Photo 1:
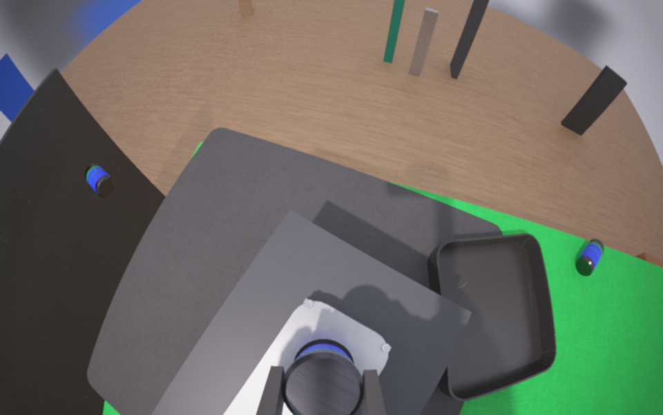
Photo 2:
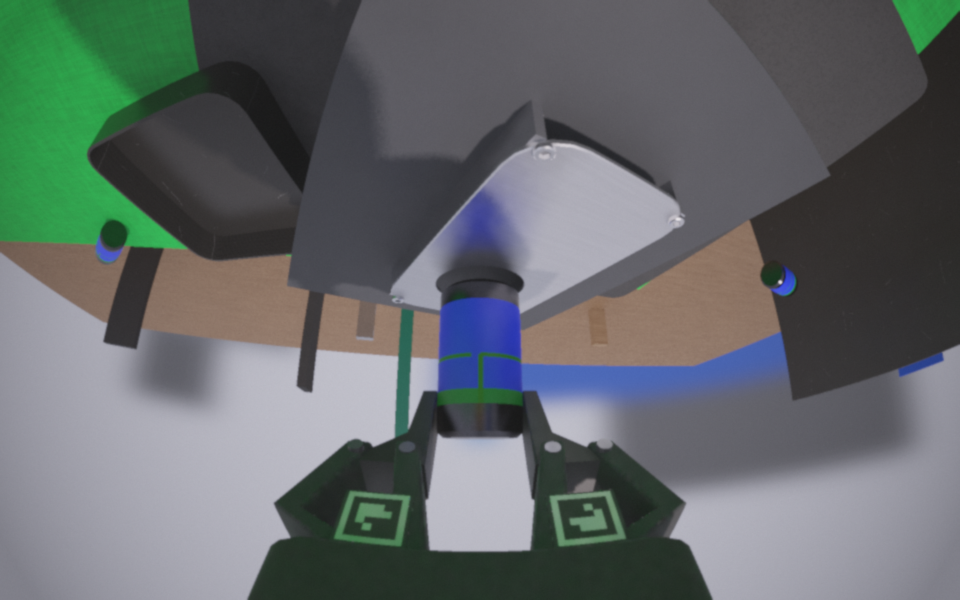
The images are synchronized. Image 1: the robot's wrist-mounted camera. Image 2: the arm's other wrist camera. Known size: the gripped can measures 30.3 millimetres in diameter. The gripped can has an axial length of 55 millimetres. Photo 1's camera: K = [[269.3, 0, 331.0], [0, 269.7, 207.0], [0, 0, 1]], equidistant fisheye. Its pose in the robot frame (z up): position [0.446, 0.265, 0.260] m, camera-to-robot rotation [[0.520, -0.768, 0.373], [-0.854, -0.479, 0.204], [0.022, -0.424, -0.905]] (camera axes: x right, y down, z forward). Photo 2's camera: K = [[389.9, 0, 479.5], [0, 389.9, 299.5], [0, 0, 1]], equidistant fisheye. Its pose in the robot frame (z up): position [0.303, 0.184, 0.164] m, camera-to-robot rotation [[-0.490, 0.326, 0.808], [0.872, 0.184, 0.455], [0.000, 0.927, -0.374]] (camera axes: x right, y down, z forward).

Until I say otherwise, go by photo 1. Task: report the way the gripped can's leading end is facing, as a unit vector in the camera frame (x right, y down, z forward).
[-0.02, 0.42, 0.91]

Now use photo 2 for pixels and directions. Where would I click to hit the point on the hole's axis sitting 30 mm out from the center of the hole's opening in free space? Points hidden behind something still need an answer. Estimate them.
(480, 361)

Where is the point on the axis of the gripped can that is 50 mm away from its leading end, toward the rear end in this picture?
(480, 424)

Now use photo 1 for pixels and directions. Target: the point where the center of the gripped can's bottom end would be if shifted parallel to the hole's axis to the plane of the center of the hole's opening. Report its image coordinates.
(323, 368)

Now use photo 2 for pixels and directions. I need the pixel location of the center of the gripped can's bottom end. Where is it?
(480, 292)

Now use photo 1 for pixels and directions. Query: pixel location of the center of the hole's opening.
(323, 368)

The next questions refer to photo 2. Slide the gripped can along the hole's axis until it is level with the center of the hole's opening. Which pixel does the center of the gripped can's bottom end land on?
(480, 285)

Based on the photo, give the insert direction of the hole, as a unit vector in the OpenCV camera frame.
[0.00, -0.93, 0.37]

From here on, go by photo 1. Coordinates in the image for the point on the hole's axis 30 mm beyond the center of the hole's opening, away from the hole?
(323, 377)

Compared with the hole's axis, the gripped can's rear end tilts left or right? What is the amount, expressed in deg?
0.0°

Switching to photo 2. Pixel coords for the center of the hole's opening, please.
(480, 285)

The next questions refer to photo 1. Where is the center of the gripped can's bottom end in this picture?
(323, 368)

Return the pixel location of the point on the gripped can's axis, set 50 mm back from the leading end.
(322, 388)
